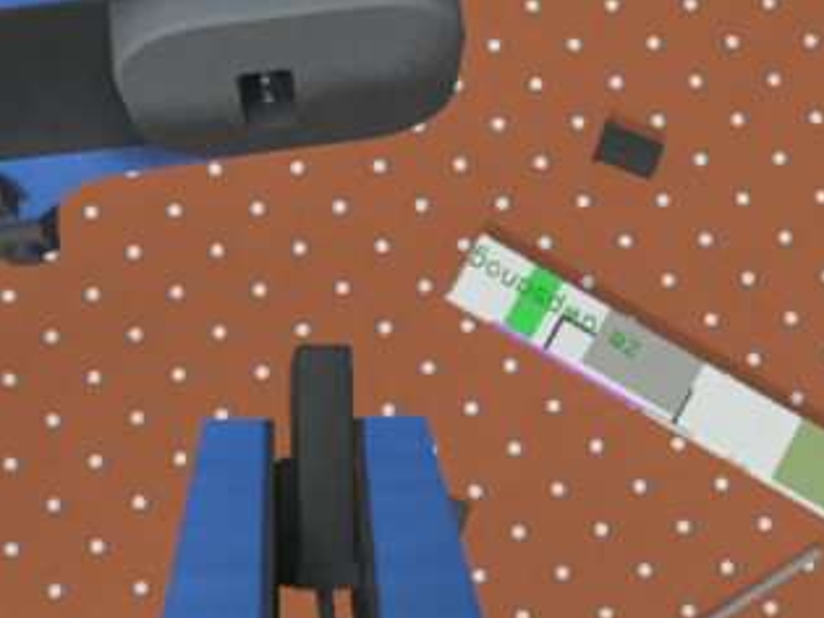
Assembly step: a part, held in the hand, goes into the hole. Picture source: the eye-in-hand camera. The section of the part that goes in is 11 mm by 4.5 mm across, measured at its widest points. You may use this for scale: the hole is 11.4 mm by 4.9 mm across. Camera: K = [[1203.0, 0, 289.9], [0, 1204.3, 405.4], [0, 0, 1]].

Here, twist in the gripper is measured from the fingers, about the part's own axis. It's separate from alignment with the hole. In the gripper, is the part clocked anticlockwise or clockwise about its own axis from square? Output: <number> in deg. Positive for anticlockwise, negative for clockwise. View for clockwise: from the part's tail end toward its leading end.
-3
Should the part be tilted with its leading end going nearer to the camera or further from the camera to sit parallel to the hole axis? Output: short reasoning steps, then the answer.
If it were straight, the part would be seen about 77° from end-on
It's seen about 82° from end-on
Its tail end leans 82 - 77 = 5° further from the camera, so its leading end points nearer to the camera
Answer: Further
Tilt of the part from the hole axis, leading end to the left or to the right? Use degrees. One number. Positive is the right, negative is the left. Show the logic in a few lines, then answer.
Leading end at (318, 354)
10 mm back along its center line: (321, 475)
If it were straight, that would be at (331, 473)
The difference has a component of 10.8 px to the left
At about 12.27 px/mm, that's 10.8 / 12.27 = 0.9 mm
Its tail end leans asin(0.9 / 10) = 5° that way, so its leading end points to the right
Answer: +5
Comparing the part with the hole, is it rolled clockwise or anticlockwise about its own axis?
Clockwise
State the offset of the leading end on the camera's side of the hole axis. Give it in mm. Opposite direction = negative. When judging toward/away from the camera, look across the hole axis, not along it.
+1.9
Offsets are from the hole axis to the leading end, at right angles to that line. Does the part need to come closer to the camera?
No.
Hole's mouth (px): (268, 101)
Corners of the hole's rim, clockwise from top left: (234, 75), (292, 67), (298, 124), (246, 131)
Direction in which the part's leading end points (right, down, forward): [-0.02, -0.99, 0.10]
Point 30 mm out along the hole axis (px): (304, 435)
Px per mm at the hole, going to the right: 11.3
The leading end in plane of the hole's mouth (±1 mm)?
No
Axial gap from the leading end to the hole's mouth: 23.7 mm
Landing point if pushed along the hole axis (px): (289, 89)
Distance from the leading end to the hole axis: 2.7 mm
